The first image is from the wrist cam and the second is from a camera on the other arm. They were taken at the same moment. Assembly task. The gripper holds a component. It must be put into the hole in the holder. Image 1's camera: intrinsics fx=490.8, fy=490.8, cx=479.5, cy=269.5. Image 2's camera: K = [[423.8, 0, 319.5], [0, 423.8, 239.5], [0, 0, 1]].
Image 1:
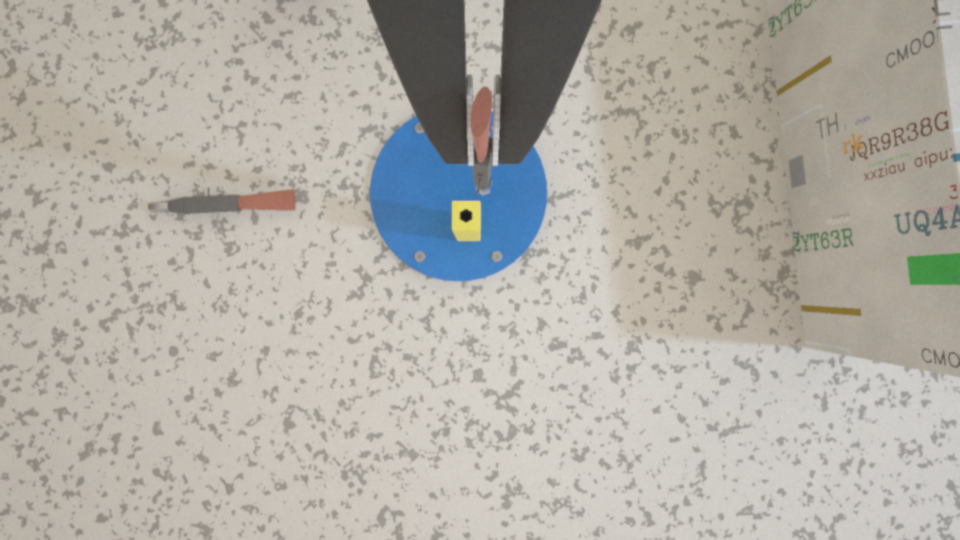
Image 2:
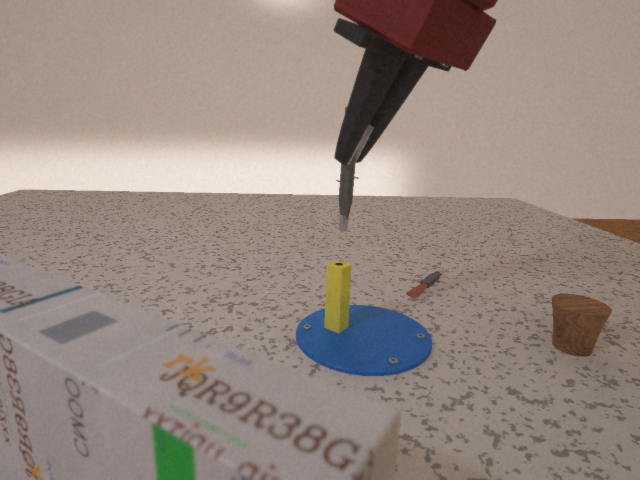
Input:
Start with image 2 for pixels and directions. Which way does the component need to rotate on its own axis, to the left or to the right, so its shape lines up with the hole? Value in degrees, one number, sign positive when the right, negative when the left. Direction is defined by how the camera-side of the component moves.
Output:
11

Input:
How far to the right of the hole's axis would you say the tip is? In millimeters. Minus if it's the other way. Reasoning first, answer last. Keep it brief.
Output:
Tip at (343, 230), hole at (339, 264)
Gap along the axis ≈ 26.5 mm
Pushed straight in, it lands at (341, 269)
Its miss has a component of 2.3 px to the right
Scale that way ≈ 1.5 px/mm
Offset = 2.3 / 1.5 = 1.5 mm
=> 1.5

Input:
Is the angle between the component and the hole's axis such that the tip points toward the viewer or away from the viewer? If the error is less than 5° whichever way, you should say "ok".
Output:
ok

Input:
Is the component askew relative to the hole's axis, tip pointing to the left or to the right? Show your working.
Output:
Tip at (343, 230)
30 mm back along its center line: (346, 183)
If it were straight, that would be at (345, 183)
The difference has a component of 1.4 px to the right
At about 1.61 px/mm, that's 1.4 / 1.61 = 0.9 mm
Its upper end leans asin(0.9 / 30) = 2° that way, so its tip points to the left
=> Left

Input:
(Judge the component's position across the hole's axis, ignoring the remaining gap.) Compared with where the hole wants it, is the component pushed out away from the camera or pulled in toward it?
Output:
Pulled in
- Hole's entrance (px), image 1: (466, 215)
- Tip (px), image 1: (483, 187)
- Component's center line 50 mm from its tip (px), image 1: (482, 146)
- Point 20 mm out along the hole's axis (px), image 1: (464, 208)
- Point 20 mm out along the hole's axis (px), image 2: (340, 235)
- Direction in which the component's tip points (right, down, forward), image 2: [-0.06, 0.96, 0.28]
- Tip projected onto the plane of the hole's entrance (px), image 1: (483, 199)
